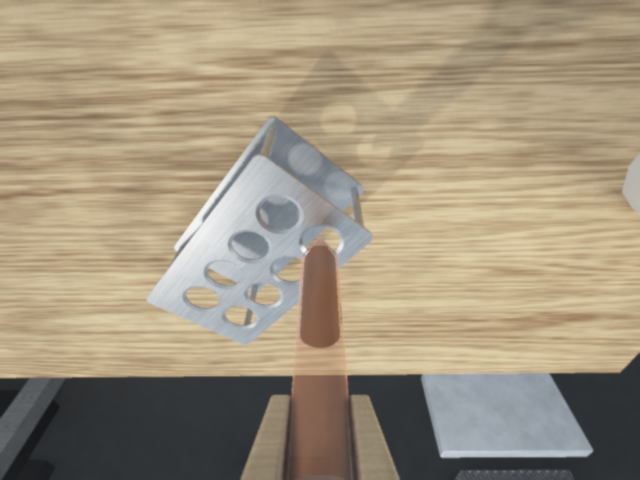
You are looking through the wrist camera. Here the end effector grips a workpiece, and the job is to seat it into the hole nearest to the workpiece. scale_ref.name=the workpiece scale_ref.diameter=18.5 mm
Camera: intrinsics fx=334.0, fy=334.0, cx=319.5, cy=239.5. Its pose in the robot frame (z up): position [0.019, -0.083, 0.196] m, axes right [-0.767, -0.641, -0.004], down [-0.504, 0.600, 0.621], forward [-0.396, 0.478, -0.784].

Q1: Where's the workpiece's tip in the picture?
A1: (319, 241)
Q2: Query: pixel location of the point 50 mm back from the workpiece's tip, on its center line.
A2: (319, 308)
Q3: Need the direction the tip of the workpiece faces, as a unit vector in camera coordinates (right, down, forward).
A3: [0.00, -0.57, 0.82]
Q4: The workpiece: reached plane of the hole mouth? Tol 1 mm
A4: Yes
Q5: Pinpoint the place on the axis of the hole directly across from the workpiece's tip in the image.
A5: (321, 242)
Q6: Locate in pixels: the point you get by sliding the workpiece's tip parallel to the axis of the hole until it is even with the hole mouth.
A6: (319, 241)
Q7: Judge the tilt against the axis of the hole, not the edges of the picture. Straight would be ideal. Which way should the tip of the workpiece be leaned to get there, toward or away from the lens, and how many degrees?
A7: Toward the lens, 4°
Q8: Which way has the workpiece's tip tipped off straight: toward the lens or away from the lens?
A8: Away from the lens, by 4°.
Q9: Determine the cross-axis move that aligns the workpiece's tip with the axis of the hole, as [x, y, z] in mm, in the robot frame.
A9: [-1.2, 0.3, 0.0]
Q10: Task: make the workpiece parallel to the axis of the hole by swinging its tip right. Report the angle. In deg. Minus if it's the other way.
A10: 0
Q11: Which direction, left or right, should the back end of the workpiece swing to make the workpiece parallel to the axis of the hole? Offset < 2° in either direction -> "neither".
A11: neither
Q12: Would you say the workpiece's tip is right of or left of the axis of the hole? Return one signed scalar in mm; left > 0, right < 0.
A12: 0.8
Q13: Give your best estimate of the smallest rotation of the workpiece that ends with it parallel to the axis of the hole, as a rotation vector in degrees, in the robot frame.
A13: [-3, -2, 0]
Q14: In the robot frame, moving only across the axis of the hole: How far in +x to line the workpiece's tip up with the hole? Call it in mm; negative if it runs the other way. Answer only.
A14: -1.2
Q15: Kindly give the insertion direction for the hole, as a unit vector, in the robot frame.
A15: [0.00, 0.00, -1.00]
